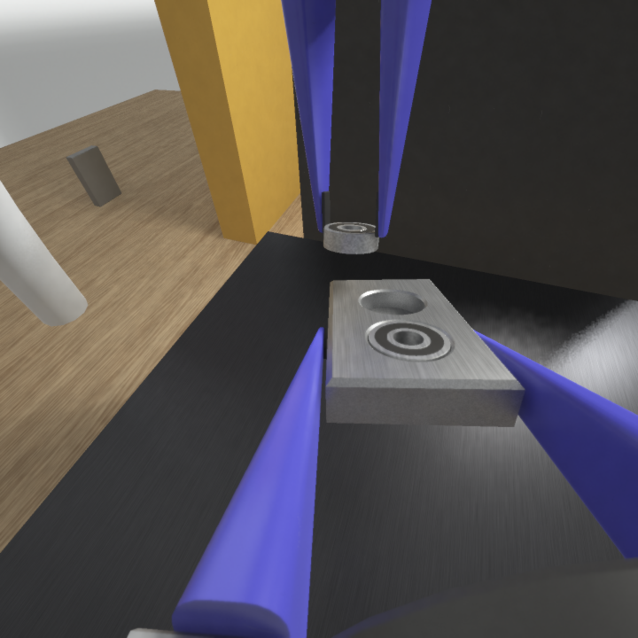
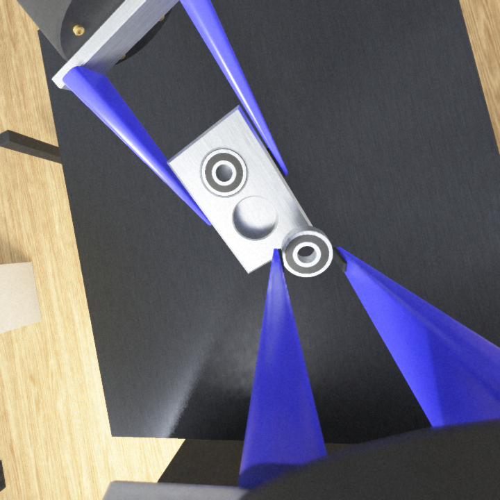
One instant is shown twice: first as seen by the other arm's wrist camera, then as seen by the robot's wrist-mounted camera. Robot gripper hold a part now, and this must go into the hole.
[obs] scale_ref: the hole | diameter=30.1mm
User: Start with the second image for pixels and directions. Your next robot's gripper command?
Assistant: Tilt the part's tail end 4.0° right, pivoting on its leading end. Move the part 27.1 mm left and 20.6 mm to the near side. Then guide it straight in.
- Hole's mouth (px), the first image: [391, 300]
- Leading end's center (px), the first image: [350, 246]
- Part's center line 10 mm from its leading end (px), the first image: [351, 227]
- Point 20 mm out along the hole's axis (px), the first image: [395, 260]
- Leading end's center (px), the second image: [305, 248]
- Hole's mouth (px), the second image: [254, 218]
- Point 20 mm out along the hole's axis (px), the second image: [254, 227]
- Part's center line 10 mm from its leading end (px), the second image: [306, 254]
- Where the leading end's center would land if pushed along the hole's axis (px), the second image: [299, 237]
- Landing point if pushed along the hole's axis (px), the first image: [349, 282]
